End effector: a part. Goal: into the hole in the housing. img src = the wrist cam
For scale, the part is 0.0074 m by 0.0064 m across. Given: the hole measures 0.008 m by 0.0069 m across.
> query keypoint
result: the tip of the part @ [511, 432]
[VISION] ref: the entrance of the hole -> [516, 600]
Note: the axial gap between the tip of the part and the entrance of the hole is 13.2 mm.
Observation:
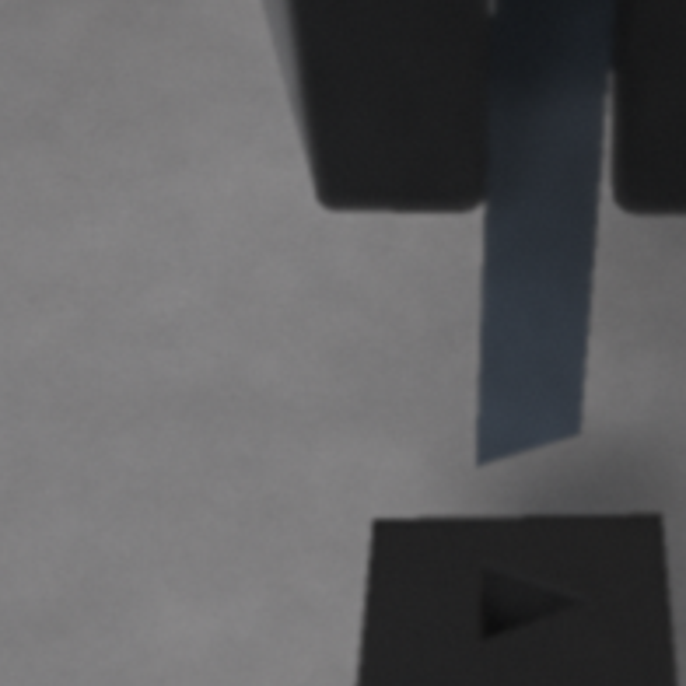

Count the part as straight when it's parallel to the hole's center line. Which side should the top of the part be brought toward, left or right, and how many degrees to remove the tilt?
Left, 4°
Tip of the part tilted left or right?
Left
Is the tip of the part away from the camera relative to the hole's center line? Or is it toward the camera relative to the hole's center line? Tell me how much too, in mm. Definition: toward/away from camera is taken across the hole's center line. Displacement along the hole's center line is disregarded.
0 mm
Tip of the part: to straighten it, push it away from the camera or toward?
Toward
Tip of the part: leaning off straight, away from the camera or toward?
Away
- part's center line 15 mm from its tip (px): [522, 214]
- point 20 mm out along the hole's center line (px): [509, 335]
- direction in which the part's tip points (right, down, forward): [-0.03, 0.73, 0.68]
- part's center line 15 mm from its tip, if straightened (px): [505, 209]
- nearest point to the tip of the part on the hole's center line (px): [512, 431]
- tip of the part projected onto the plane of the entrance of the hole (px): [515, 600]
